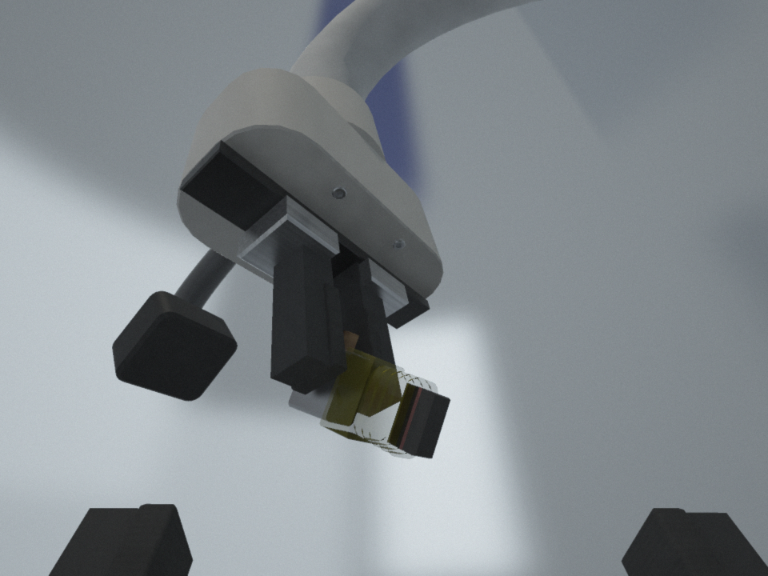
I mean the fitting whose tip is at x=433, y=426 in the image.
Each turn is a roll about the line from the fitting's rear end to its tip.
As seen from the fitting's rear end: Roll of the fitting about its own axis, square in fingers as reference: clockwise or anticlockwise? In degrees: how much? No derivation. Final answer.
Clockwise, 5°
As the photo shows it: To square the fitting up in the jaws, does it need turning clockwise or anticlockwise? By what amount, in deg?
Clockwise, 5°
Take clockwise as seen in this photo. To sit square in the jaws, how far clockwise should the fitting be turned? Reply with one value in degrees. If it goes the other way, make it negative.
5
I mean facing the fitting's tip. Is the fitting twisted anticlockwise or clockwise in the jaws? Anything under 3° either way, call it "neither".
Anticlockwise
